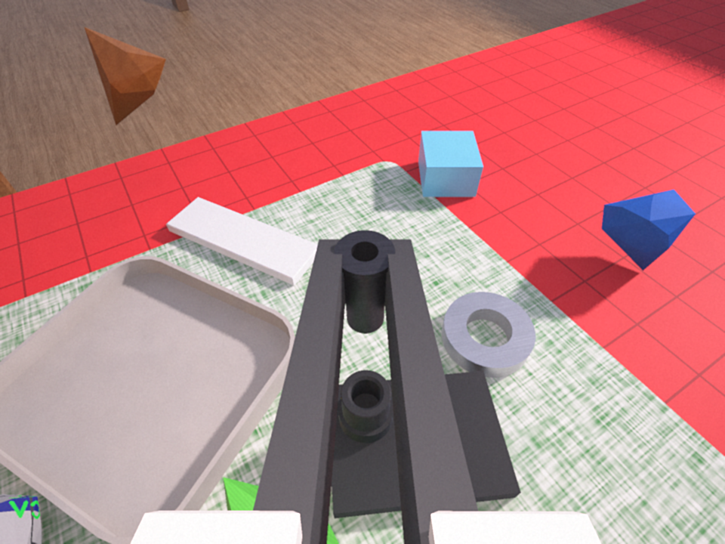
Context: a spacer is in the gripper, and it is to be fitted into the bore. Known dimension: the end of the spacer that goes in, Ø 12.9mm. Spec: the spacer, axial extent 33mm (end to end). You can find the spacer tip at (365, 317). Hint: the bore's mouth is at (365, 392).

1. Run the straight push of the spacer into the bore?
Yes. It's lined up and straight, so slide it straight in.
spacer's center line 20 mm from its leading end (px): (365, 280)
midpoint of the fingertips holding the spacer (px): (365, 272)
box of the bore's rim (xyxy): [350, 378, 381, 407]
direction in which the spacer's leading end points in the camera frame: [0.01, 0.65, 0.76]
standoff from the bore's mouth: 59 mm
